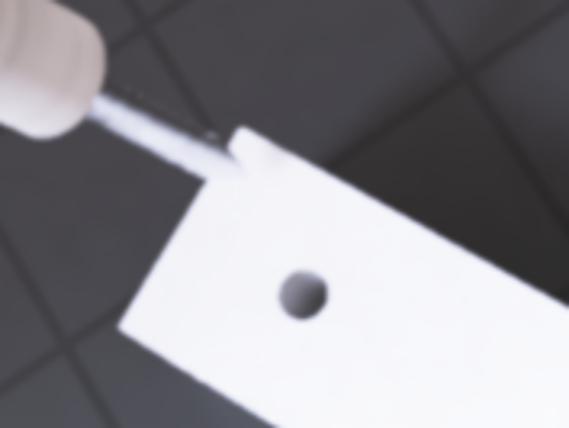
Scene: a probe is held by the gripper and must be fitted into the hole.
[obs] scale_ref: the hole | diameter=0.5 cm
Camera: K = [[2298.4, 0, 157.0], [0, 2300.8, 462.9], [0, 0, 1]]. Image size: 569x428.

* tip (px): [245, 175]
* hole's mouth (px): [303, 294]
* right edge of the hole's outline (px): [330, 292]
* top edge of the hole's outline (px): [303, 268]
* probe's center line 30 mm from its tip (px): [42, 69]
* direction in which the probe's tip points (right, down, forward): [0.58, 0.18, 0.80]
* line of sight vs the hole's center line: 18.9°
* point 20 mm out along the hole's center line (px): [244, 242]
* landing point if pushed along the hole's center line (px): [252, 182]
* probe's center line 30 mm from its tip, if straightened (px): [144, 74]
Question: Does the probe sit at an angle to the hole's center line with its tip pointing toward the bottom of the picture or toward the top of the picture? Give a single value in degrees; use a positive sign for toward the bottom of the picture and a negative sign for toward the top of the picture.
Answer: 3.4
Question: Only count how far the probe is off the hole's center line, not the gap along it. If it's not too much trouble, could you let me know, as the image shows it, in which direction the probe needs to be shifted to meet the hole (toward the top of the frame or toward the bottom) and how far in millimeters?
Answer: Toward the bottom of the frame, 10.9 mm
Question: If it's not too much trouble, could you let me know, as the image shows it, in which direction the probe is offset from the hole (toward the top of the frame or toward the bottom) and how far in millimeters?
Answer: Toward the top of the frame, 10.9 mm
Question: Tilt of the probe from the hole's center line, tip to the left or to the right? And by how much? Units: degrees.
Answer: right, 17.6°
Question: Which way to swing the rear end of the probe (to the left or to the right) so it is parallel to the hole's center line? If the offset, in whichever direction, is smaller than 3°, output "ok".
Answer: right
